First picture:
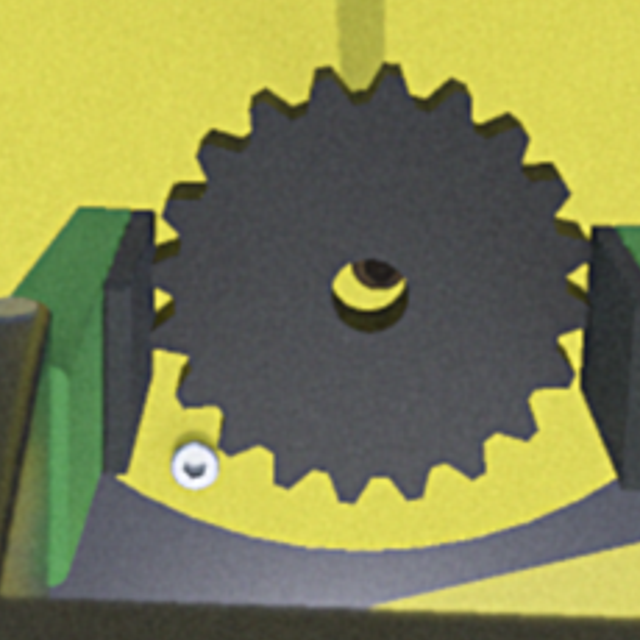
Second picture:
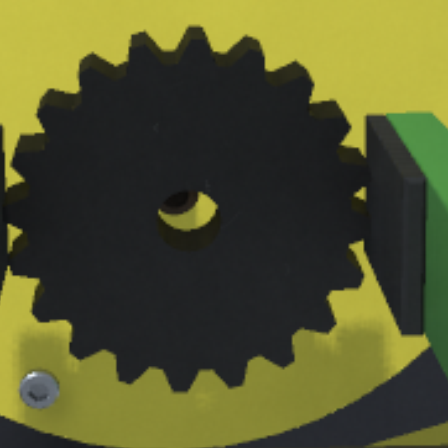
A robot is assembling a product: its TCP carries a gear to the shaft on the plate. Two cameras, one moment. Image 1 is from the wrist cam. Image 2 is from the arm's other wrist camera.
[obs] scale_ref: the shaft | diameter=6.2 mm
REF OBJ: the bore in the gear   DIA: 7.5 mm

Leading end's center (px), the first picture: [368, 273]
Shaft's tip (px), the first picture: [380, 266]
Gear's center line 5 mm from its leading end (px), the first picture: [369, 288]
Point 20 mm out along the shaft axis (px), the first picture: [389, 330]
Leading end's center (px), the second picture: [186, 200]
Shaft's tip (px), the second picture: [174, 194]
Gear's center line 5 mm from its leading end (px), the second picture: [188, 214]
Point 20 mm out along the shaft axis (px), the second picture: [179, 251]
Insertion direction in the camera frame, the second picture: [0.01, -0.22, 0.98]
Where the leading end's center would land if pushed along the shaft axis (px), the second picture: [186, 194]
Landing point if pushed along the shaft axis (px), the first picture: [367, 266]
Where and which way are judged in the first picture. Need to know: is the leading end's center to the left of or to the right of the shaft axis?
Left
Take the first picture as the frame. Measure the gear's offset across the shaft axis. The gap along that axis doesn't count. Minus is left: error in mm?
-1.3 mm
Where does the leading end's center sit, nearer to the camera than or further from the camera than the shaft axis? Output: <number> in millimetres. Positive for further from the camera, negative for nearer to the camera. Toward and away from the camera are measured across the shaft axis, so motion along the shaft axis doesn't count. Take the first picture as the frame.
-0.2
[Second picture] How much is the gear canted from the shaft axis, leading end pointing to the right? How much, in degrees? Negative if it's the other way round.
0.0
